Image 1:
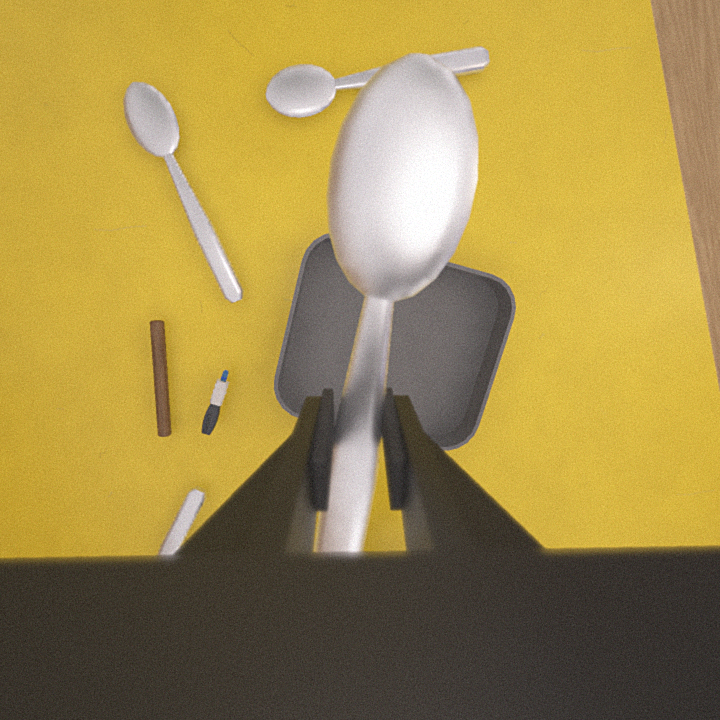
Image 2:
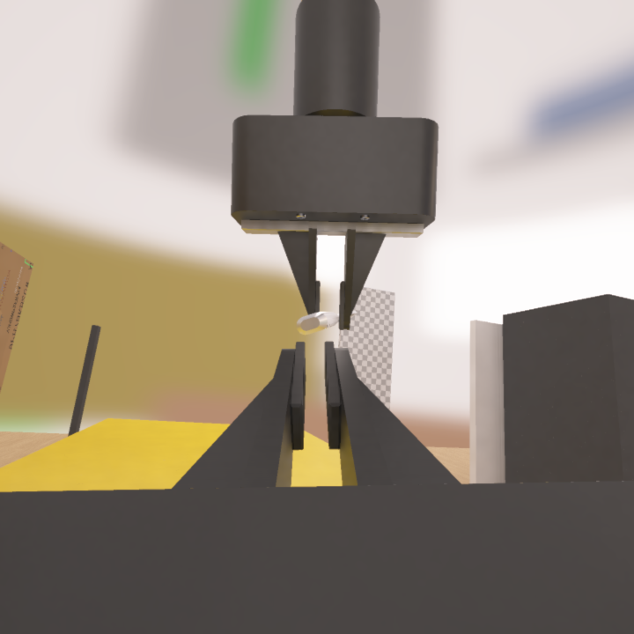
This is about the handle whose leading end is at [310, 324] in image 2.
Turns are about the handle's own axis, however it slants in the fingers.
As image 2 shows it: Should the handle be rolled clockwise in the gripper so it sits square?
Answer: yes
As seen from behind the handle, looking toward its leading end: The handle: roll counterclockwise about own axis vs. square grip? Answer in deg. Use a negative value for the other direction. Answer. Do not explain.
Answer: -19
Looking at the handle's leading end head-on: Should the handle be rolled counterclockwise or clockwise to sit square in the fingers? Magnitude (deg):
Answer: 19 degrees clockwise
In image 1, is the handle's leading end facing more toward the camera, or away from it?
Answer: away
